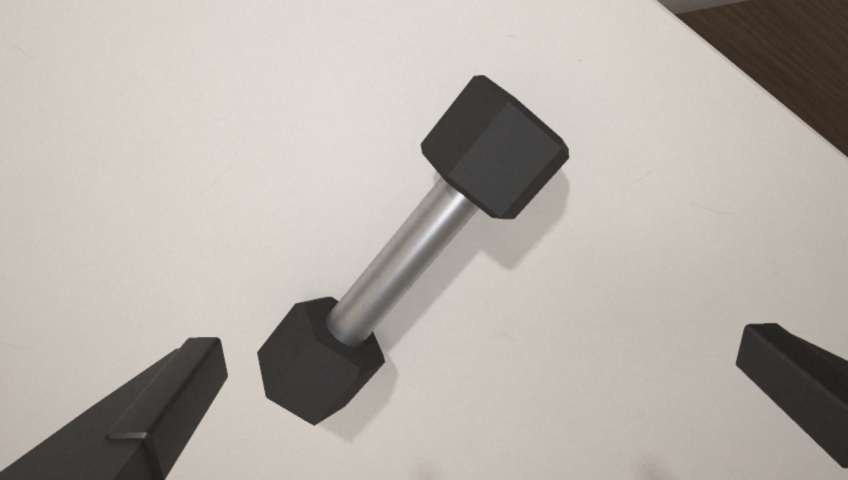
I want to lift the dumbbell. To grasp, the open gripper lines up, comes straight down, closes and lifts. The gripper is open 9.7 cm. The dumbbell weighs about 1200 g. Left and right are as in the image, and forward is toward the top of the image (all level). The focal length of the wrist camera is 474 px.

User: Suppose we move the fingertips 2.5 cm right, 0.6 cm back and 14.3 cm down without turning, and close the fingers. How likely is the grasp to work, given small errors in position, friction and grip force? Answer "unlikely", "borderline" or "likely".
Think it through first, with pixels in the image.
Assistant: Open fingertips: (396, 192) and (600, 187)
Their height above the table: 2.8 cm
Way in: clear.
The fingers overlap it by 2.3 cm from their tips.
They meet a corner or a slope.
That's too steep for friction to hold.
Answer: unlikely

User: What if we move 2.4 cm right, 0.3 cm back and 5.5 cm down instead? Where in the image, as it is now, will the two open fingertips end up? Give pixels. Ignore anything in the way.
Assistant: (377, 259) and (701, 251)

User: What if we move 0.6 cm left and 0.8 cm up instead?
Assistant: (175, 382) and (732, 368)

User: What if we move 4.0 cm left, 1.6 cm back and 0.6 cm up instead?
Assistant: (13, 449) and (526, 436)

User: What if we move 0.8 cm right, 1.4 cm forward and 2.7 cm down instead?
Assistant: (298, 238) and (714, 227)

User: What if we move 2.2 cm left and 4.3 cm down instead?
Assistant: (204, 265) and (557, 256)

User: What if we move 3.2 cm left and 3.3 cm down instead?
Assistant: (147, 282) and (529, 273)
